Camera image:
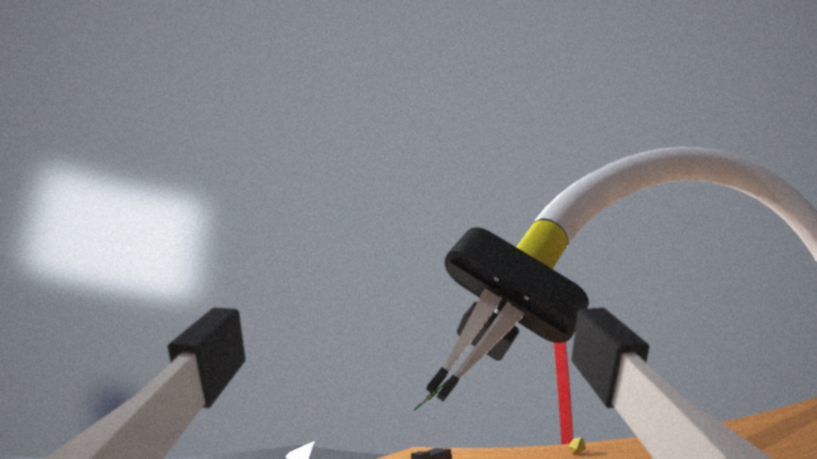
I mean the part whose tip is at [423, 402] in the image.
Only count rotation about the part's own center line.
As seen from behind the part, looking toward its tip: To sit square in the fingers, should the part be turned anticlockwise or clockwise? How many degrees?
13° clockwise
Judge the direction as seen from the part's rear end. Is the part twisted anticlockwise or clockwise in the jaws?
anticlockwise
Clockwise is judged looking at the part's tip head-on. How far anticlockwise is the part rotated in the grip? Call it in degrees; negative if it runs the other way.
-13
